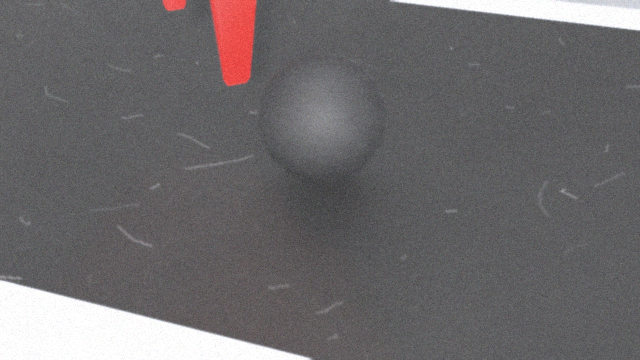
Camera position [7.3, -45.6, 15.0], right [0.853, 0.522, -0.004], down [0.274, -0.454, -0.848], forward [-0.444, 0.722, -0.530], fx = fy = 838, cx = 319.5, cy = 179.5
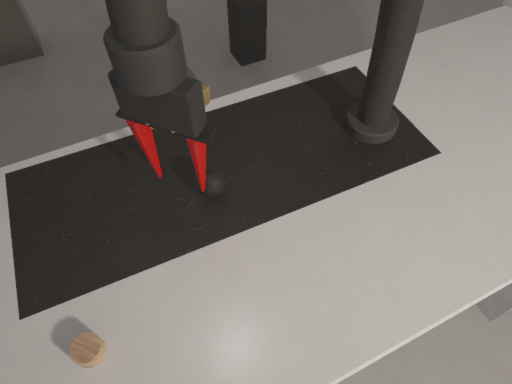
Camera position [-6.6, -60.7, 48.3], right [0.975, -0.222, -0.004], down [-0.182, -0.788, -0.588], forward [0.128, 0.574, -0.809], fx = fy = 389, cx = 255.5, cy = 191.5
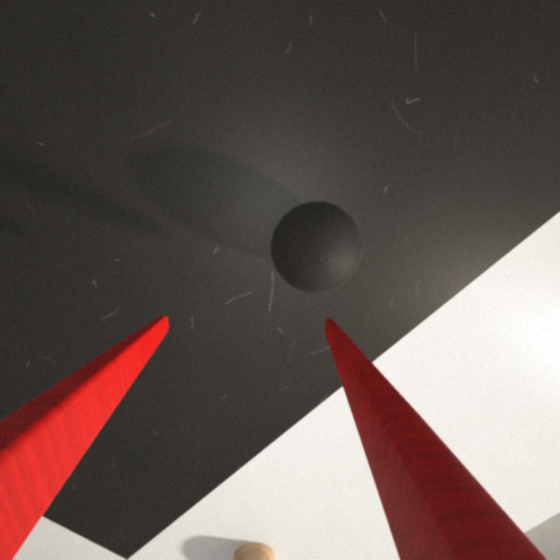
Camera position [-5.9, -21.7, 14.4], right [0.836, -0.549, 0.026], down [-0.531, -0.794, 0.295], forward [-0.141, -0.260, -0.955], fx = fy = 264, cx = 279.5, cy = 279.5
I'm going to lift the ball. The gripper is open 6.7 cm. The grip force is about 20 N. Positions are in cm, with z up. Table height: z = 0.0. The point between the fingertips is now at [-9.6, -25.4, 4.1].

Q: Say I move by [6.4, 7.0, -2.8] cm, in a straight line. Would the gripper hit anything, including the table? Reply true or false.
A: true

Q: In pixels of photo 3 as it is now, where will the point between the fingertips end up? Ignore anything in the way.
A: [282, 94]

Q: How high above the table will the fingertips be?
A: 1.3 cm

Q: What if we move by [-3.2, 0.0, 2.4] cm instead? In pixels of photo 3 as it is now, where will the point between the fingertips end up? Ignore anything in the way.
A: [168, 399]
